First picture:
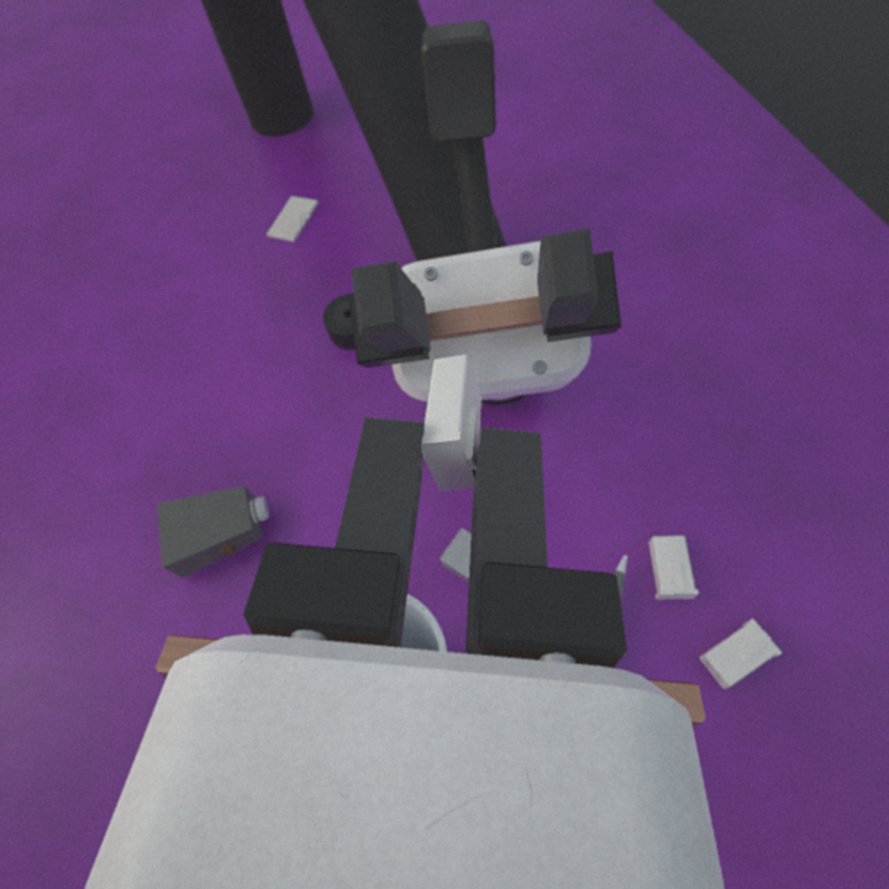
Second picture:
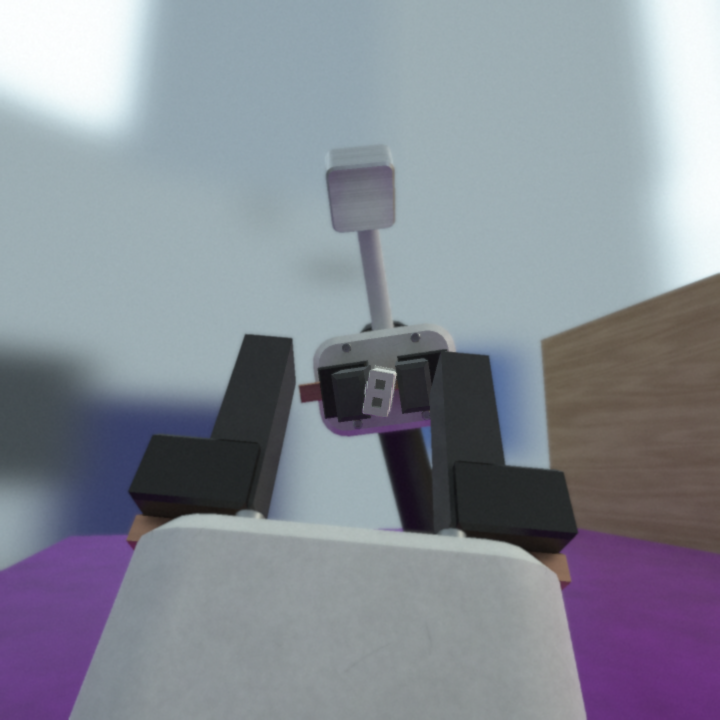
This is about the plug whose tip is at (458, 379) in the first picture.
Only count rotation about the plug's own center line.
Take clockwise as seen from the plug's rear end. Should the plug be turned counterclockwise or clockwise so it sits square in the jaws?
Clockwise
